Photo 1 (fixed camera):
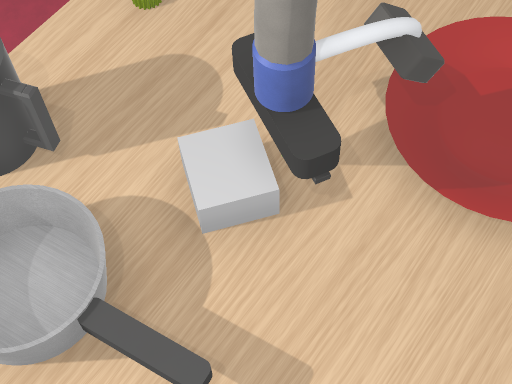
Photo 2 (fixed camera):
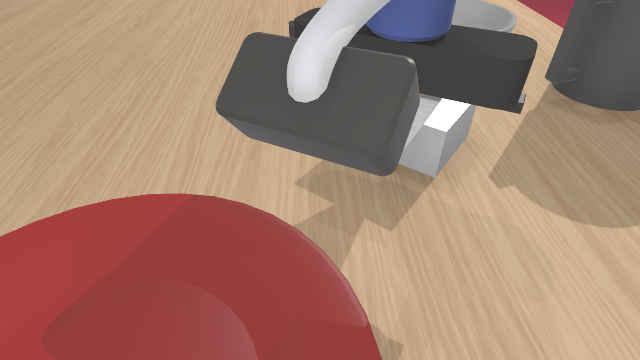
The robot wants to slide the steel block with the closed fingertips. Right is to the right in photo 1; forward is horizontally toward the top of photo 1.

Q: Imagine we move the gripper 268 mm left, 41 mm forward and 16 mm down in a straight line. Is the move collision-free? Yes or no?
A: No
